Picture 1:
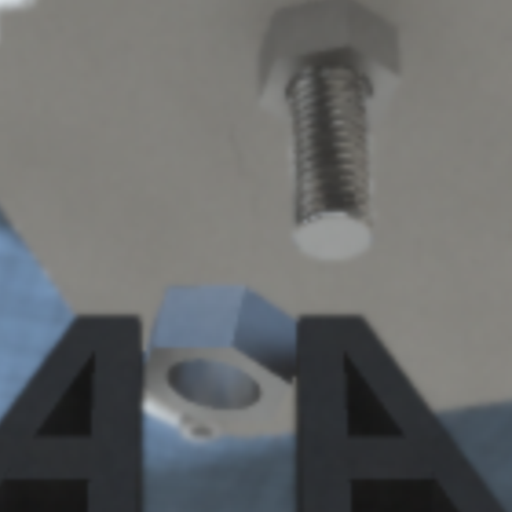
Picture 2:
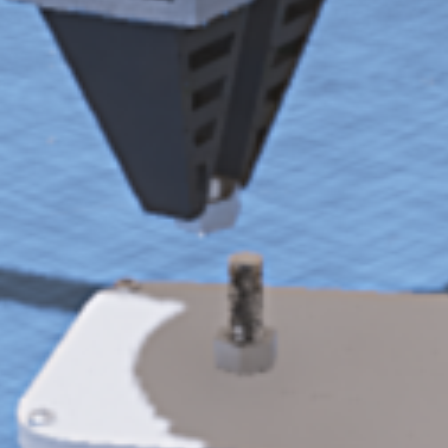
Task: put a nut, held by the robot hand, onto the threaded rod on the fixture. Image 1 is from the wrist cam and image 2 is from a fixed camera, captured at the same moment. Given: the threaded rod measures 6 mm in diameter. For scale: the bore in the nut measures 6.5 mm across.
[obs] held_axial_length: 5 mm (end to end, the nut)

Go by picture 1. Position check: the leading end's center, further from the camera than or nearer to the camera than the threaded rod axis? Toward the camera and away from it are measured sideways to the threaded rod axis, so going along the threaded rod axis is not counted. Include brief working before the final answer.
Picture 1: leading end at (227, 322), threaded rod at (333, 238)
Picture 2: leading end at (208, 218), threaded rod at (245, 257)
Let g be the gap along the axis, d the offset away from picture 1's camera, and s the offset to the right in picture 1
s ≈ -7.6 mm
In picture 1 it looks 5.4 mm out along the axis: 0.82 g + 0.57 d + 0.02 s = 5.4
In picture 2 it looks -5.8 mm across the axis (right is positive): 0.9 d + 0.44 s = -5.8
Solving: g = 8.7 mm, d = -2.7 mm
=> Nearer
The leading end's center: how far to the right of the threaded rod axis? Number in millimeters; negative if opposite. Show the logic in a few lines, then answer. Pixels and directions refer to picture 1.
Leading end at (227, 322), threaded rod at (333, 238)
Gap along the axis ≈ 8.6 mm
Pushed straight on, it lands at (227, 219)
Its miss has a component of 106.1 px to the left
Scale that way ≈ 14.04 px/mm
Offset = 106.1 / 14.04 = 7.6 mm
=> -7.6
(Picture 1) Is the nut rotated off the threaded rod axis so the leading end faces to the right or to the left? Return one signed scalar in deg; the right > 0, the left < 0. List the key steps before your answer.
Leading end at (227, 322)
10 mm back along its center line: (199, 448)
If it were straight, that would be at (227, 449)
The difference has a component of 28.6 px to the left
At about 15.1 px/mm, that's 28.6 / 15.1 = 1.9 mm
Its tail end leans asin(1.9 / 10) = 11° that way, so its leading end points to the right
=> 11
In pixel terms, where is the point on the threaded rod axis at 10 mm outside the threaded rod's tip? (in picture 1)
(337, 358)
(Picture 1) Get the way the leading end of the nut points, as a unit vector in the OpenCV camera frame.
[0.19, -0.85, 0.50]
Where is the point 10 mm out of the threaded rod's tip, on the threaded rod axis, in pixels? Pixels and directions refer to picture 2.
(244, 197)
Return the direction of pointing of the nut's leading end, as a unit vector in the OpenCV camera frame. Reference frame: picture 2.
[0.15, 0.79, 0.59]
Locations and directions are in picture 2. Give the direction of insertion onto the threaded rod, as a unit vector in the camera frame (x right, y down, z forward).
[0.05, 0.89, 0.46]
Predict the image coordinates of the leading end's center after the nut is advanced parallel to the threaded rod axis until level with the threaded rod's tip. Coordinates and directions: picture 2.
(209, 270)
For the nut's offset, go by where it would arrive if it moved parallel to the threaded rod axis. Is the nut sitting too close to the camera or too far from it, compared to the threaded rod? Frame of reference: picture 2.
Too close
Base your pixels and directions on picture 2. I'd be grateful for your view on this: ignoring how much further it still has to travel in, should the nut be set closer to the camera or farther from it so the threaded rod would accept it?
farther
